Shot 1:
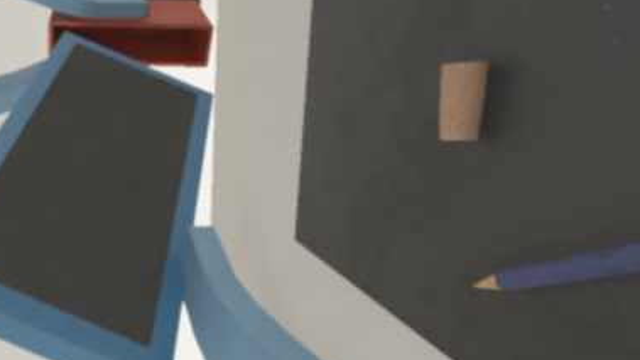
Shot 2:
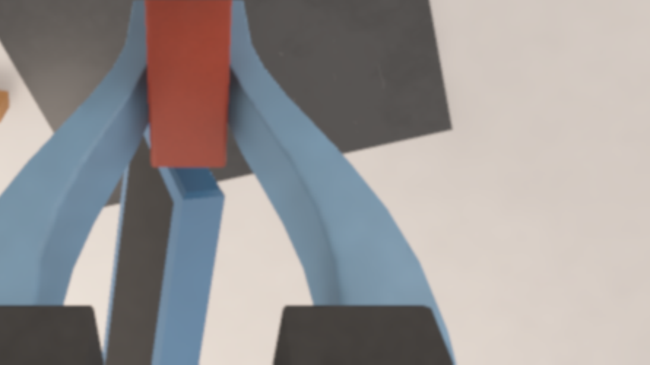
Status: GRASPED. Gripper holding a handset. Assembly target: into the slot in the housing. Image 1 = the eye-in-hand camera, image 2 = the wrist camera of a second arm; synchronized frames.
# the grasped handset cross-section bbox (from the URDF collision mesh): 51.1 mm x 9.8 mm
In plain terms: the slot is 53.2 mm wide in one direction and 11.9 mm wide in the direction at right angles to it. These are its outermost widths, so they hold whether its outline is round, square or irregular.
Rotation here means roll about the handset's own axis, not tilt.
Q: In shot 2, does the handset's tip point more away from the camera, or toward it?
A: toward
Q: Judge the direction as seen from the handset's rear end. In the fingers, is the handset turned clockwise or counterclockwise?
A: clockwise
